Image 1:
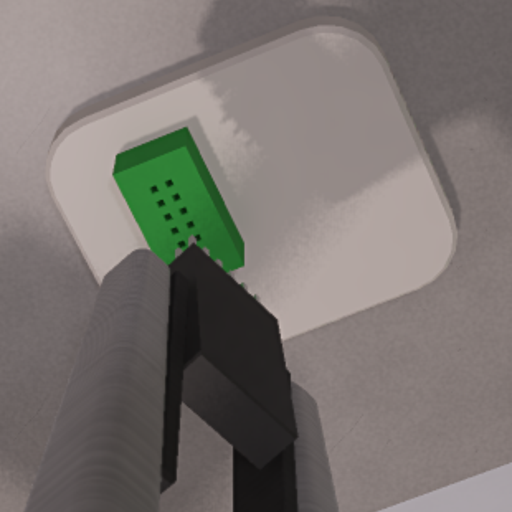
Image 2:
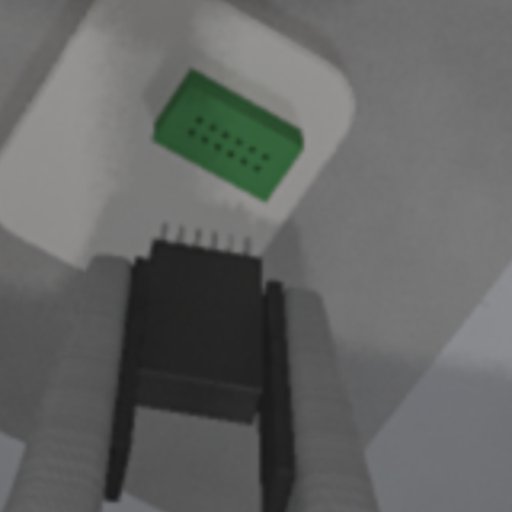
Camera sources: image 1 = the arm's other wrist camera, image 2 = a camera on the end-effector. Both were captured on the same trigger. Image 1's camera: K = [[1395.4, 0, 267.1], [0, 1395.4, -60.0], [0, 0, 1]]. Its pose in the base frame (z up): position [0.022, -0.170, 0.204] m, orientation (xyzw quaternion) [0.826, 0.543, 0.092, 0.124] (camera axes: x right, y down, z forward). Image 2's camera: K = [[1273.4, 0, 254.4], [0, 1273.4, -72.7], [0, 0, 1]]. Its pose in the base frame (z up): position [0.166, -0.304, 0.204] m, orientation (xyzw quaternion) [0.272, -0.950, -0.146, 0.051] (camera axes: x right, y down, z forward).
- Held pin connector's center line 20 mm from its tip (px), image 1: (225, 351)
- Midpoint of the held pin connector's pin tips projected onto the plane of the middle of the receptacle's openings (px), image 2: (207, 175)
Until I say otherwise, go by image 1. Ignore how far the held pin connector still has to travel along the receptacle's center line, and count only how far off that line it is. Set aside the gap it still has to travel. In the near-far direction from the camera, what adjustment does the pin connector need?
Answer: Move it farther from the camera.
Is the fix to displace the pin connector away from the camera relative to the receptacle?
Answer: Yes
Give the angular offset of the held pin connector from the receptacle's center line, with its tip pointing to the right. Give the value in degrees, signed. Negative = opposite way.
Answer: -3
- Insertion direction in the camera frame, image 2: [-0.02, -0.30, 0.95]
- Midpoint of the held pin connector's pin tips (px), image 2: (205, 238)
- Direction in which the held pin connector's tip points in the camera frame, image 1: [-0.08, -0.25, 0.97]
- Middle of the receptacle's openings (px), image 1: (179, 221)
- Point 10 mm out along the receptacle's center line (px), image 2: (228, 174)
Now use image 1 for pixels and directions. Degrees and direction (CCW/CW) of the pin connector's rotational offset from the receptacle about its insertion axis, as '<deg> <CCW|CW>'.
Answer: 20 CCW
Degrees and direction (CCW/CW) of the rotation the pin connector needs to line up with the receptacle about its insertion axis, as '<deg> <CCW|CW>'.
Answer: 20 CW
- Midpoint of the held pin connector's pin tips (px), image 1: (217, 273)
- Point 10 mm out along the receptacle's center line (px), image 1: (176, 255)
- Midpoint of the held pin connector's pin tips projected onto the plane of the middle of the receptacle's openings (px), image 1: (219, 205)
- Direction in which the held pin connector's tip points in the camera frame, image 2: [0.00, -0.38, 0.92]
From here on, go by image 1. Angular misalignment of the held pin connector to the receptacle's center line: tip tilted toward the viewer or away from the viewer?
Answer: Away
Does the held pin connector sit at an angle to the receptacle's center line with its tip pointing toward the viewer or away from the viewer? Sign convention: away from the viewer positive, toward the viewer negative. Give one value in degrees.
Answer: 4
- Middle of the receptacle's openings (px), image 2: (228, 145)
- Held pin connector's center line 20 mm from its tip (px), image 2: (199, 328)
